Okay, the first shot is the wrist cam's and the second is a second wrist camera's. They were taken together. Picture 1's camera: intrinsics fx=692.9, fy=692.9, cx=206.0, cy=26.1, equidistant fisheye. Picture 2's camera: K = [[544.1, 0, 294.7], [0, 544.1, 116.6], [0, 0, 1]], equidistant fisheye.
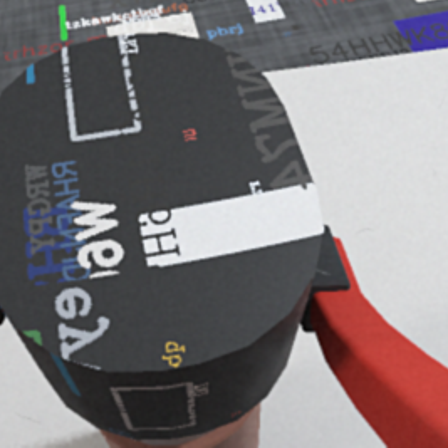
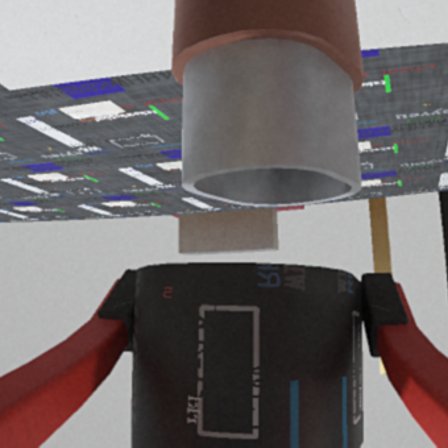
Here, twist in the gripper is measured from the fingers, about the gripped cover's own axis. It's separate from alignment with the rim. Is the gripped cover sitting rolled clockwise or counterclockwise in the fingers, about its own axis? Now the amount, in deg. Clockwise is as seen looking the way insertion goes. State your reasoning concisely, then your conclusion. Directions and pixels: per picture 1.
Across its leading end, its midline runs from x=32, y=308 to x=278, y=265
Square in the fingers, that would run from x=32, y=284 to x=282, y=289
So it's rolled about 12° counterclockwise
So: Counterclockwise, 12 deg
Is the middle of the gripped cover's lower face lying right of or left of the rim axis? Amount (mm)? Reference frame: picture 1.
Right, 2.3 mm
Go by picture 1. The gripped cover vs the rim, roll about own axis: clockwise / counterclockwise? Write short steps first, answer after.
Across its leading end, its midline runs from x=32, y=308 to x=278, y=265
Matched to the rim, that would run from x=40, y=338 to x=265, y=238
So it's rolled about 16° clockwise
So: Clockwise
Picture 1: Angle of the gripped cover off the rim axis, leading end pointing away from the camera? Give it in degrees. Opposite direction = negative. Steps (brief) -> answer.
Leading end at x=156, y=289
30 mm back along its center line: x=141, y=181
If it were straight, that would be at x=130, y=167
The difference has a component of 15.5 px toward the camera
At about 6.44 px/mm, that's 15.5 / 6.44 = 2.4 mm
Its back end leans asin(2.4 / 30) = 5° that way, so its leading end points away from the camera
So: +5
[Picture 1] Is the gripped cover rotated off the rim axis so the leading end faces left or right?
Left
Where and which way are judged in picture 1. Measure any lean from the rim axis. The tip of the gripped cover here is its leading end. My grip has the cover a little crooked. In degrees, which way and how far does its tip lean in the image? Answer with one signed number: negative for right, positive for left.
2°
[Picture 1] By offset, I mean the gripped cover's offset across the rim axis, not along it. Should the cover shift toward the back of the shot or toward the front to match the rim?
Toward the back
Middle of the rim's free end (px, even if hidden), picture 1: x=145, y=302
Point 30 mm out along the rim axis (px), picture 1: x=121, y=208
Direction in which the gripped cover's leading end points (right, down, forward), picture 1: [0.00, 0.73, 0.68]
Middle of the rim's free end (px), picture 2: x=275, y=189
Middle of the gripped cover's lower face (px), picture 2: x=254, y=280
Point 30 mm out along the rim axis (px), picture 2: x=282, y=333
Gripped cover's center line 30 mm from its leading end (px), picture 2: x=253, y=437
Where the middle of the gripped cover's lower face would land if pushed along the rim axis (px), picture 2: x=251, y=181
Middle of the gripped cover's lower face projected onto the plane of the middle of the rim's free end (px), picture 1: x=168, y=341
